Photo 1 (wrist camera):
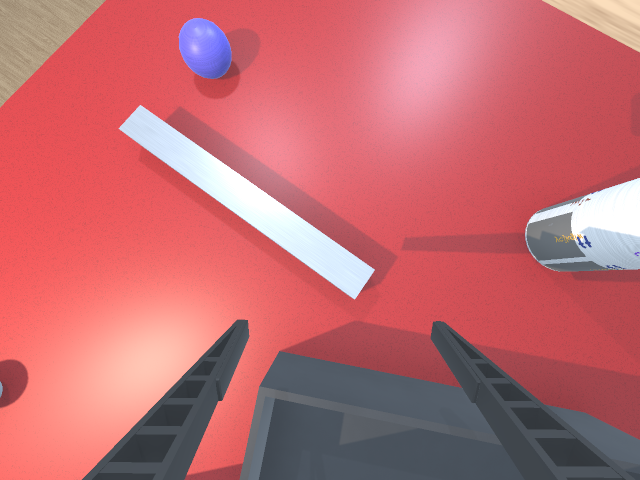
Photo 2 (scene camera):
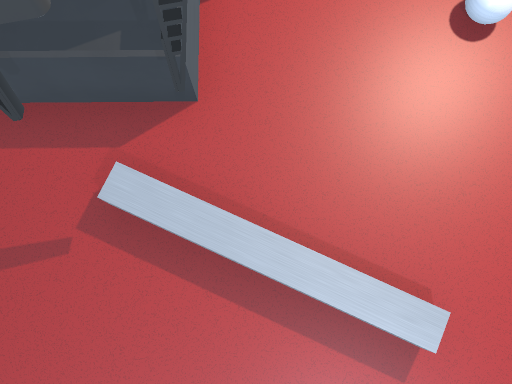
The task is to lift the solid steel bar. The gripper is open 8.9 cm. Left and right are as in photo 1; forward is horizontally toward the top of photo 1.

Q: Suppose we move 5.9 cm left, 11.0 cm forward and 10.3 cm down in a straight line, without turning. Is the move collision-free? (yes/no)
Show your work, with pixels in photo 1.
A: Path of the gripper's tip: [340, 329] to [268, 188]
Height above the table: 12.7 cm to 2.4 cm
After 14.6 cm, a finger hits the solid steel bar at [222, 201].
Answer: no
